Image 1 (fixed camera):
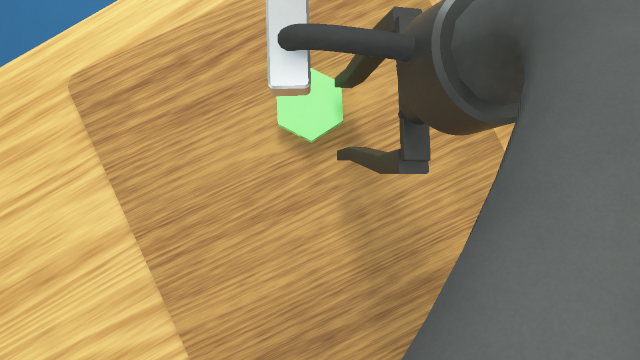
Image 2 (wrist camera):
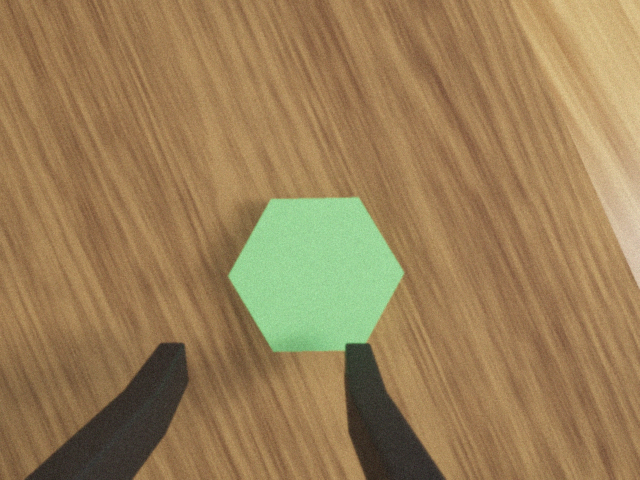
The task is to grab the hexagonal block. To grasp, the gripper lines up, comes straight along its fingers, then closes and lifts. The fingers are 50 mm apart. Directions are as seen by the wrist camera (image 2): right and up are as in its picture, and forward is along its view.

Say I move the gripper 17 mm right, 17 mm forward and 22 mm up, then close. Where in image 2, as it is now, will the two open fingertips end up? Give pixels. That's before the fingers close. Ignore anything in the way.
(249, 287) and (389, 287)

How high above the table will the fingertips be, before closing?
9 mm

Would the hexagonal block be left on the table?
Yes.
